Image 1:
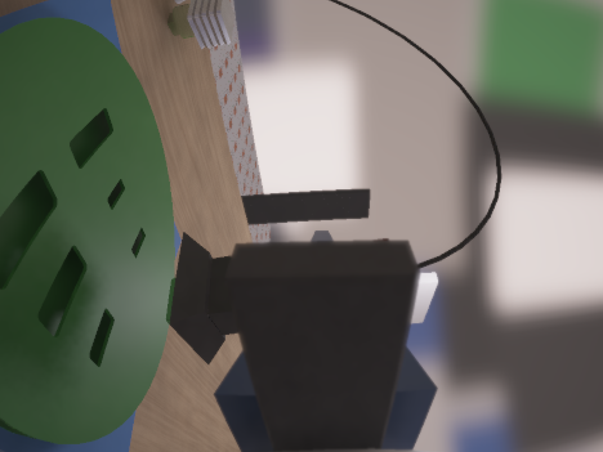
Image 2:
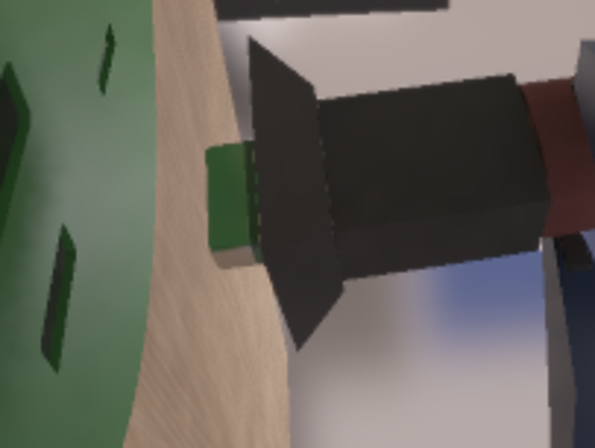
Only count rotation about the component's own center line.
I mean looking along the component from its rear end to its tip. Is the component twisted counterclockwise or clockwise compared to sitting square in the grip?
Counterclockwise

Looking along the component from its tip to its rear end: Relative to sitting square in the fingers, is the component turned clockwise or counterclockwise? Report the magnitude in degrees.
Clockwise, 17°

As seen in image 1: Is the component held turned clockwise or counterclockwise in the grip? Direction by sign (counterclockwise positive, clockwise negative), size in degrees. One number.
+17

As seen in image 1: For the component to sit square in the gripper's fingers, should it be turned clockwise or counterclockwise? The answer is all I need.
Clockwise
